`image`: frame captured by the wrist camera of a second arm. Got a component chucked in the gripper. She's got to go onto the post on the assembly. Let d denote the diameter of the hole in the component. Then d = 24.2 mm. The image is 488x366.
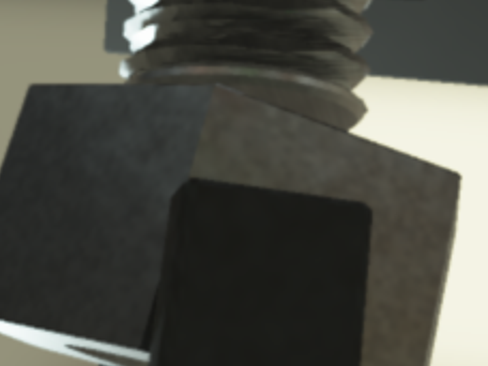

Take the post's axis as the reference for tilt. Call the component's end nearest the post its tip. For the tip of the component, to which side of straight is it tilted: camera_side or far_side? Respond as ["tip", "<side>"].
["tip", "far_side"]

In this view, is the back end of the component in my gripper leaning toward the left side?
Yes

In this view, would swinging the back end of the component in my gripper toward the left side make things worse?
Yes

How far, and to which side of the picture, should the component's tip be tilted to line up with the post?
10° to the left

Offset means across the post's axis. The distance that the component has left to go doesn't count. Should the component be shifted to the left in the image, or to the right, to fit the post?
It should be shifted to the left.
